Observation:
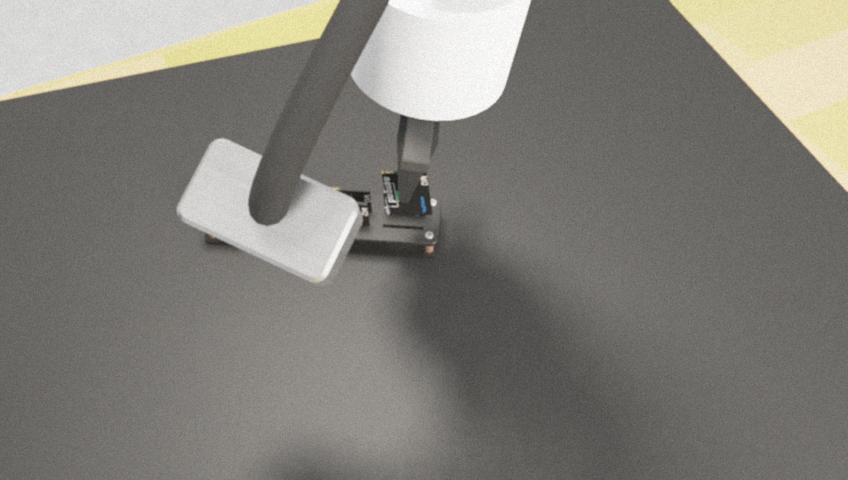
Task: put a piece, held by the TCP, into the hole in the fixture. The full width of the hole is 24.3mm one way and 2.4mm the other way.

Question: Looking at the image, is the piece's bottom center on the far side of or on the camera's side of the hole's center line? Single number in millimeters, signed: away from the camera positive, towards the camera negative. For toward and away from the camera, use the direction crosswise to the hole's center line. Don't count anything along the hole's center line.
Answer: -8

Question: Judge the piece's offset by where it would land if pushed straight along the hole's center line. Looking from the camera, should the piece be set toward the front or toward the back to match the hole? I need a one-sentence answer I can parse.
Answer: It should be set toward the back.

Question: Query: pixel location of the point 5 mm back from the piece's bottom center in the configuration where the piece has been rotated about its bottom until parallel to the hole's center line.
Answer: [411, 208]

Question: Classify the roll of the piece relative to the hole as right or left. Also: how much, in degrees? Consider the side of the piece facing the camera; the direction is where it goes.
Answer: Right, 0.6°

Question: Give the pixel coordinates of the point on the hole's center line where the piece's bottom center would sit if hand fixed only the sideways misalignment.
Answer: [402, 203]

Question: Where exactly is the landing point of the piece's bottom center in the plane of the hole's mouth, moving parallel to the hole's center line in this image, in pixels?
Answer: [412, 237]

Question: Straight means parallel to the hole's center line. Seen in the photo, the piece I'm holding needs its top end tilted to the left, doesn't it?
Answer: No

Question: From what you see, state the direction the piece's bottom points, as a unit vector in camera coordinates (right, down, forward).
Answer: [0.11, 0.67, 0.73]

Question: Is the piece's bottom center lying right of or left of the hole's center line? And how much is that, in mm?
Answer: Right, 5 mm

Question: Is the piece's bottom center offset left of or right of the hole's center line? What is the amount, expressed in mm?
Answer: Right, 5 mm

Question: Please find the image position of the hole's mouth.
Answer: [403, 227]

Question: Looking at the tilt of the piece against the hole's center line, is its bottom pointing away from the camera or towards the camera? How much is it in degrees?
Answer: Towards, 5.5°

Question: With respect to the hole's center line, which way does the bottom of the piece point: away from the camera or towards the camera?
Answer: Towards

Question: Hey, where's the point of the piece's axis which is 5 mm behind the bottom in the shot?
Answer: [410, 207]

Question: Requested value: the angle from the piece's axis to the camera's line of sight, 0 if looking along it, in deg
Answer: 45.3°

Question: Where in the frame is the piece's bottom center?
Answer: [411, 214]

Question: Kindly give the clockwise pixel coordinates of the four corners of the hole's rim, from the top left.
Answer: [383, 224], [423, 226], [423, 229], [382, 227]
